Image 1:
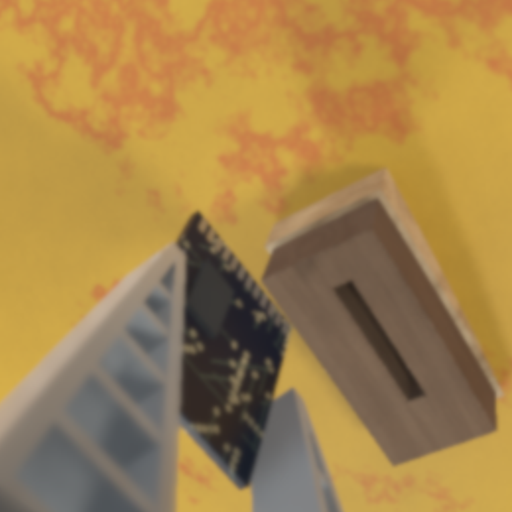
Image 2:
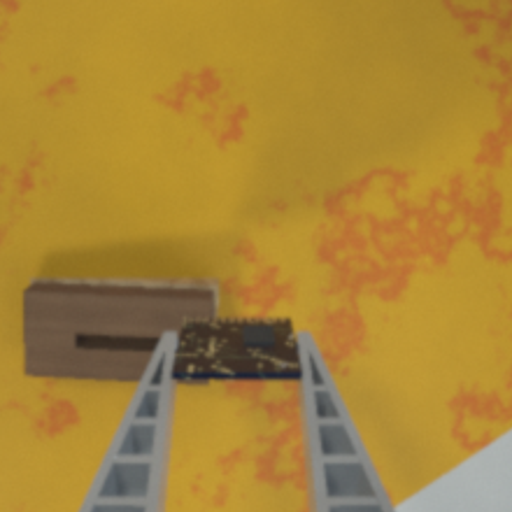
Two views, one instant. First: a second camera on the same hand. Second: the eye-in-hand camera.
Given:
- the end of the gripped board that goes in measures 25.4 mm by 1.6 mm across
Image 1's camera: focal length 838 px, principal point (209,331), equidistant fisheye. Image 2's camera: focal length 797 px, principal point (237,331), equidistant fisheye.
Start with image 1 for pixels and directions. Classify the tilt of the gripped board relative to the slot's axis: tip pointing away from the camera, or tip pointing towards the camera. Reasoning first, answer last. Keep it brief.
If it were straight, the gripped board would be seen about 34° from end-on
It's seen about 32° from end-on
Its tail end leans 34 - 32 = 2° towards the camera, so its tip points away from the camera
Answer: Away
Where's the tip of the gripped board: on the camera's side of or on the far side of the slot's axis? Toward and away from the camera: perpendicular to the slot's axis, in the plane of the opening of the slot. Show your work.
Image 1: tip at (243,271), slot at (381,344)
Image 2: tip at (237,320), slot at (128,343)
Let g be the gap along the axis, d the offset away from image 1's camera, and s the offset to the right in image 1
s ≈ -25.9 mm
In image 1 it looks -8.0 mm out along the axis: 0.59 g + 0.8 d + 0.12 s = -8.0
In image 2 it looks 20.7 mm across the axis (right is positive): -0.94 d - 0.35 s = 20.7
Solving: g = 8.5 mm, d = -12.4 mm
Answer: Camera's side
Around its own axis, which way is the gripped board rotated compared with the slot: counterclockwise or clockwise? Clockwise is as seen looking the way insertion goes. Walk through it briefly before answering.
Across its tip, its midline runs from (194,211) to (288,328)
Matched to the slot, that would run from (197,210) to (285,329)
So it's rolled about 3° counterclockwise
Answer: Counterclockwise
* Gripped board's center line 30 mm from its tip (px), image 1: (199,383)
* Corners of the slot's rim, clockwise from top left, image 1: (332,289), (351,281), (425,395), (408,402)
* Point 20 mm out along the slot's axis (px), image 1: (368,417)
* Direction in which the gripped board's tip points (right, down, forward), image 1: [0.22, -0.55, 0.80]
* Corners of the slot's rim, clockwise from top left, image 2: (75,334), (182,339), (182,353), (75,348)
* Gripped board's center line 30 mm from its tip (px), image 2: (237,361)
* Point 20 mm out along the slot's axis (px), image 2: (117,366)
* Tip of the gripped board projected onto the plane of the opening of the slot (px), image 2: (237,312)
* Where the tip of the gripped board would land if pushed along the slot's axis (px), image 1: (254,246)
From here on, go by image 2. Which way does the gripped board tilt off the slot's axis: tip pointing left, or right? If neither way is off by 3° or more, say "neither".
neither
